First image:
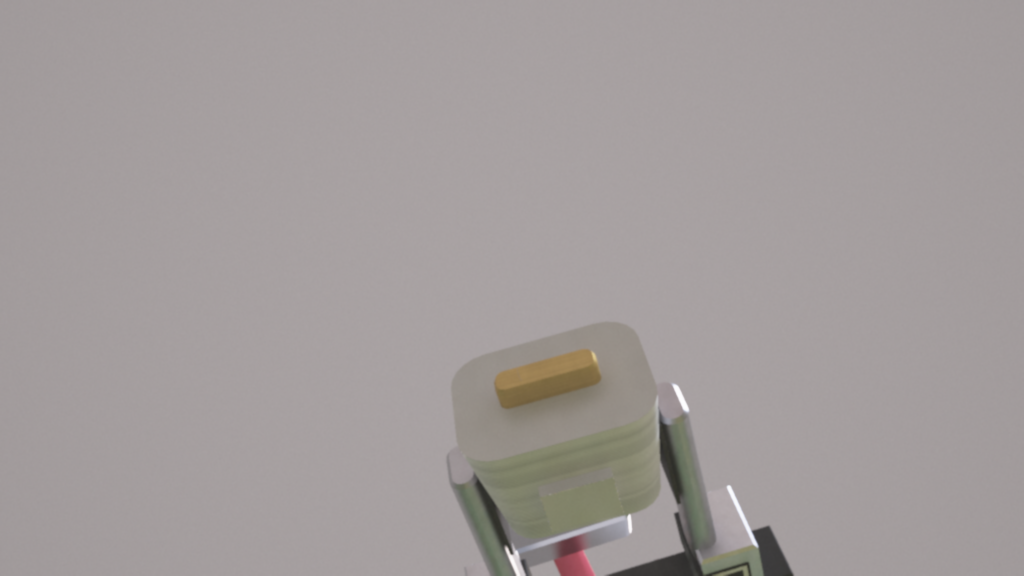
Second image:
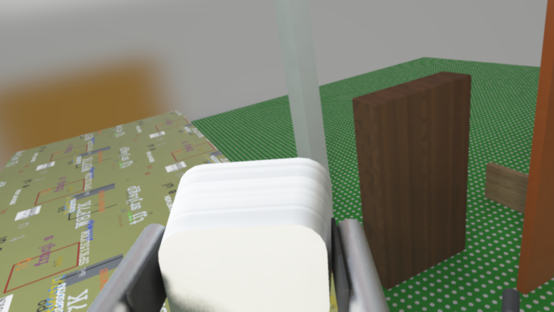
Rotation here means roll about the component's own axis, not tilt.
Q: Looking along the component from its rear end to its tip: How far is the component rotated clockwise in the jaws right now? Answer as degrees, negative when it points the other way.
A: -2
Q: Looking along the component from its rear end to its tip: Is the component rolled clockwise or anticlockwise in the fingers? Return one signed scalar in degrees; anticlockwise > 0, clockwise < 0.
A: 2
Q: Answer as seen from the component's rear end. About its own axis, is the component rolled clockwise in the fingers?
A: No
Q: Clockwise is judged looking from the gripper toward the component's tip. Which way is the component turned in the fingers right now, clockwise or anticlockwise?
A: Anticlockwise
